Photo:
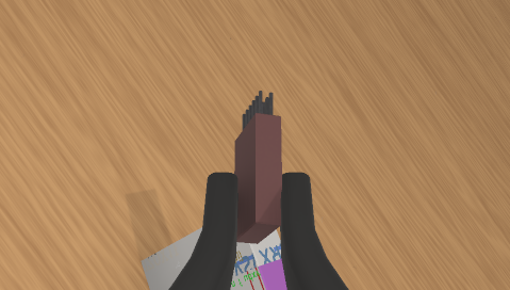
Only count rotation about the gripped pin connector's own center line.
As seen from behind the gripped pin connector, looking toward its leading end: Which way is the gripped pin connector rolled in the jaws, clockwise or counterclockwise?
Clockwise
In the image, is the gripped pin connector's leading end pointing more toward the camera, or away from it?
Away
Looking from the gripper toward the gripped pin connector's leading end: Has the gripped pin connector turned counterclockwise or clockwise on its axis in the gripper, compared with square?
Clockwise
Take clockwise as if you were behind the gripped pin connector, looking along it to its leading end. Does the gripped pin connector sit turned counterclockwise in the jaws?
No
